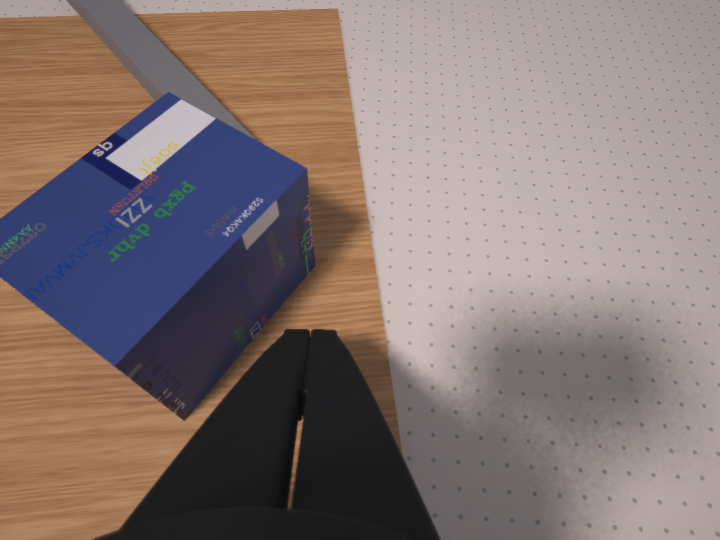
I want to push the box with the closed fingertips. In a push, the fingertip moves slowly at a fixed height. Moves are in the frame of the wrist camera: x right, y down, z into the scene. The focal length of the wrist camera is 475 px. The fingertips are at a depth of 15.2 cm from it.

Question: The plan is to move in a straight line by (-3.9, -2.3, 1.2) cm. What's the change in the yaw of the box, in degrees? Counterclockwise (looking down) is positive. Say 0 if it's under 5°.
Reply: 0

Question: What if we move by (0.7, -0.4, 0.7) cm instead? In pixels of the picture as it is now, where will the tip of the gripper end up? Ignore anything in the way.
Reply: (332, 328)

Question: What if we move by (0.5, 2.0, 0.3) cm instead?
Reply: (326, 401)

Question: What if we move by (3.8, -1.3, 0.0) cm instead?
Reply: (427, 302)

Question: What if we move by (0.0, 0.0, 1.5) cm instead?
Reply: (315, 335)

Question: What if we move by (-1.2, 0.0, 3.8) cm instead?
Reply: (290, 327)

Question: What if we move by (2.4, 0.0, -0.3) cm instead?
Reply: (386, 343)

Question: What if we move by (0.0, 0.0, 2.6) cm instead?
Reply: (318, 331)

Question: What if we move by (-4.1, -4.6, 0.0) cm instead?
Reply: (183, 198)
